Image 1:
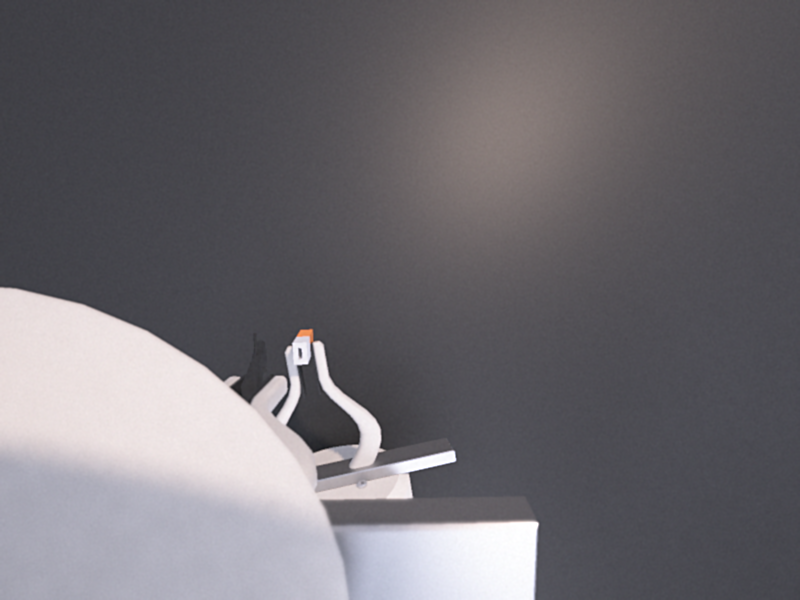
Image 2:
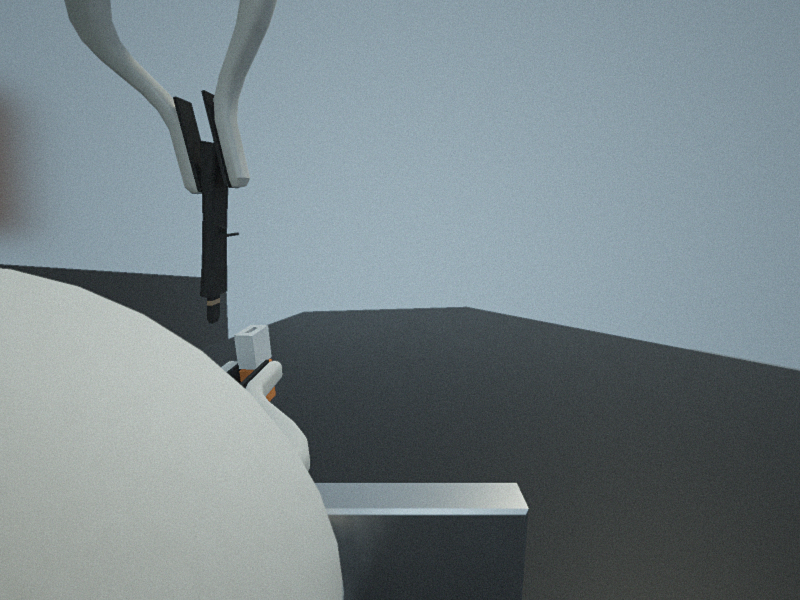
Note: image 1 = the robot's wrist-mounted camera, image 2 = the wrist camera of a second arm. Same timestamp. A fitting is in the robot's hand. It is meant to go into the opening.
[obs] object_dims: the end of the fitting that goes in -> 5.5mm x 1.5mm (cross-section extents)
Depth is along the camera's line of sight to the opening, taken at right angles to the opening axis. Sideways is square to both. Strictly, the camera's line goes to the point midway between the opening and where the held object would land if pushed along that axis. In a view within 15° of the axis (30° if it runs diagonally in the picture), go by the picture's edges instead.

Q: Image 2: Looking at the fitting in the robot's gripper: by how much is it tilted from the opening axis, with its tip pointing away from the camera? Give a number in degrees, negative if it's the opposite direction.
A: 6

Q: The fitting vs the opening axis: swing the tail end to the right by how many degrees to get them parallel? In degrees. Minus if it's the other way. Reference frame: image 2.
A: -8

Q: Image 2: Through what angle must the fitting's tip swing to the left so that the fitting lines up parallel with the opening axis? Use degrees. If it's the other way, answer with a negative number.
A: -8

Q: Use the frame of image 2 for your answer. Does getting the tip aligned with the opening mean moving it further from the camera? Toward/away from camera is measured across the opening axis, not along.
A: no

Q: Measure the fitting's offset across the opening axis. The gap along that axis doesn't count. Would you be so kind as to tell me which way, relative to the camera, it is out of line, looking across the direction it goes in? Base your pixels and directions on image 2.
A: Away from the camera

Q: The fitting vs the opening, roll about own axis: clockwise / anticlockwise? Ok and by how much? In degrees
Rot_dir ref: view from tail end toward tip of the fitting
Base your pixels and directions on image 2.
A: 0°
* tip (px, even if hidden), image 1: (262, 346)
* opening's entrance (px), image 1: (300, 353)
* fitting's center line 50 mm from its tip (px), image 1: (252, 389)
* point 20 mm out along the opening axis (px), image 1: (293, 368)
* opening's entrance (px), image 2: (251, 330)
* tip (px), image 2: (214, 322)
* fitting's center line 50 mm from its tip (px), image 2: (215, 166)
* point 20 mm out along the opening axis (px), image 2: (244, 268)
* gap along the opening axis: 0.7 mm
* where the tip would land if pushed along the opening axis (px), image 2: (214, 324)
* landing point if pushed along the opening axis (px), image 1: (263, 346)
